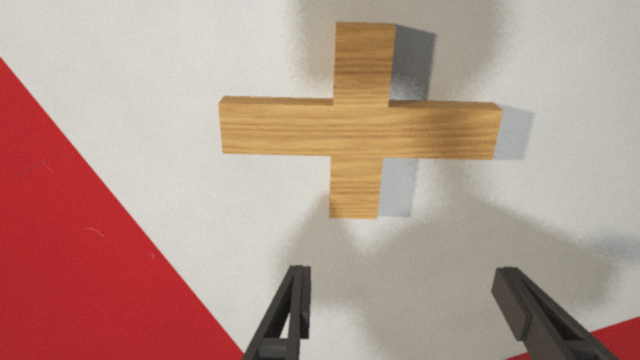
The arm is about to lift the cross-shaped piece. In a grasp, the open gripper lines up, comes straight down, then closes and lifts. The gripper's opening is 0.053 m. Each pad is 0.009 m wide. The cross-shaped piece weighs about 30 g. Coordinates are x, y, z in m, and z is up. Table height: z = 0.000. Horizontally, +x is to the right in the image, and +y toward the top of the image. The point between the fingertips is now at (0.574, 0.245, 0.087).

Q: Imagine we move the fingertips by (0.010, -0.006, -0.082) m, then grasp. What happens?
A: A finger hits the cross-shaped piece on the way in.

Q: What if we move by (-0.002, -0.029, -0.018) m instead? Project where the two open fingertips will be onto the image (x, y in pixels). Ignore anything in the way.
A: (307, 309) and (454, 310)

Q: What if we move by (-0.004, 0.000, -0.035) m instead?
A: (303, 215) and (447, 215)

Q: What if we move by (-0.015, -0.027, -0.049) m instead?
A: (280, 252) and (405, 253)

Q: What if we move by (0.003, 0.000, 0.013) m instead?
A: (319, 310) and (520, 312)
